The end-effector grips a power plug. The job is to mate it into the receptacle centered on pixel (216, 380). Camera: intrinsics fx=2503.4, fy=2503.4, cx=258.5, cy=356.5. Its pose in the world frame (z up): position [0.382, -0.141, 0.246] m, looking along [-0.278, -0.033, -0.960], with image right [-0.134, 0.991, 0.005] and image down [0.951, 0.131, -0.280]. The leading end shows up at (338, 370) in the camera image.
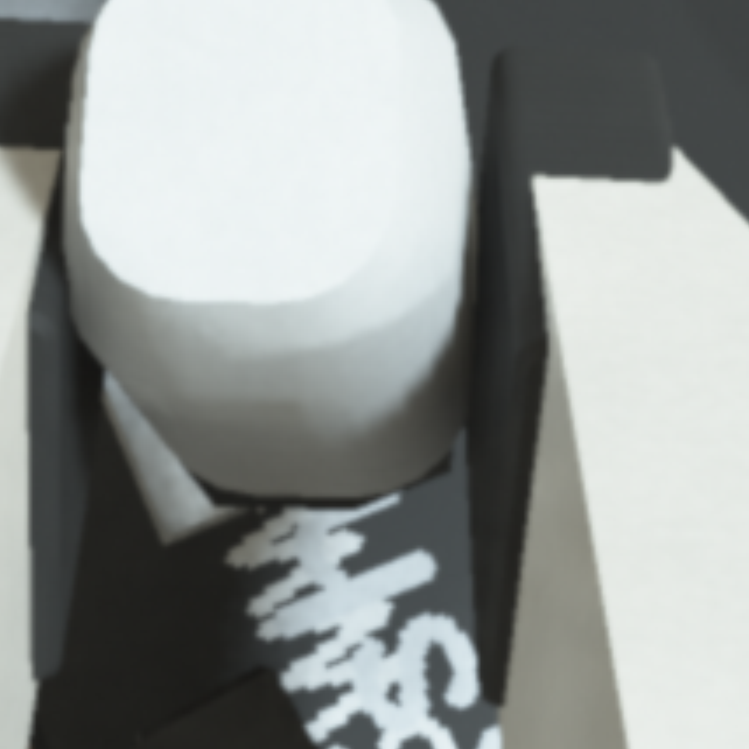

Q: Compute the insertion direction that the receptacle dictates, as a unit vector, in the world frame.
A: [0.00, 0.00, -1.00]
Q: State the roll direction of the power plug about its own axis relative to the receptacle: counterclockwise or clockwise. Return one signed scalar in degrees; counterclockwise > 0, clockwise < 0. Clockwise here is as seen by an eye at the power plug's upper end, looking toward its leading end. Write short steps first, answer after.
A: Across its leading end, its midline runs from (222, 367) to (455, 373)
Matched to the receptacle, that would run from (231, 417) to (445, 322)
So it's rolled about 26° clockwise
Answer: -26
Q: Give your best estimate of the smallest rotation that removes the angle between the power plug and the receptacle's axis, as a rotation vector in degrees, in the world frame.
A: [-7, -3, 0]
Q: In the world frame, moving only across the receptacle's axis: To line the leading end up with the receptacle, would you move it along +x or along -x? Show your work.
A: Move right ≈ -6.9 mm, along [-0.13, 0.99, 0.00]
Move down in the image ≈ -5.5 mm, along [0.99, 0.13, 0.00]
x: -6.9 × -0.13 + -5.5 × 0.99 = -4.5 mm
Answer: -x
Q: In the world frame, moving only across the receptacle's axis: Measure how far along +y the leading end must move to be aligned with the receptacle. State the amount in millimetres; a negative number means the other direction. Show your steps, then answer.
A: Move right ≈ -6.9 mm, along [-0.13, 0.99, 0.00]
Move down in the image ≈ -5.5 mm, along [0.99, 0.13, 0.00]
y: -6.9 × 0.99 + -5.5 × 0.13 = -7.5 mm
Answer: -7.5
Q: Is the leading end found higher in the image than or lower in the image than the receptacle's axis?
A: lower
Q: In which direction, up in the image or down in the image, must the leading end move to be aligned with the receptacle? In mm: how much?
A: 5.5 mm up
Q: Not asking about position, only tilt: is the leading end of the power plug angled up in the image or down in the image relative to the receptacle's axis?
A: up
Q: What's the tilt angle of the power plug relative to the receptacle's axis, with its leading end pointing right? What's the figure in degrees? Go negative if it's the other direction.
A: 7
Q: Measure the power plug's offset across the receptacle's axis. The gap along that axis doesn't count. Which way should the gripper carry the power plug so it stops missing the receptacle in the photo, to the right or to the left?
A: It should carry it to the left.
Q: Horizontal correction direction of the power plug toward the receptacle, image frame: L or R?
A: L
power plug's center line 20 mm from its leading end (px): (298, 269)
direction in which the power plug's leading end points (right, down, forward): [0.12, 0.24, 0.96]
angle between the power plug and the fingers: 48°
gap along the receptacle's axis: 21.8 mm
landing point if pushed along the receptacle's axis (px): (326, 465)
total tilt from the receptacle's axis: 8°
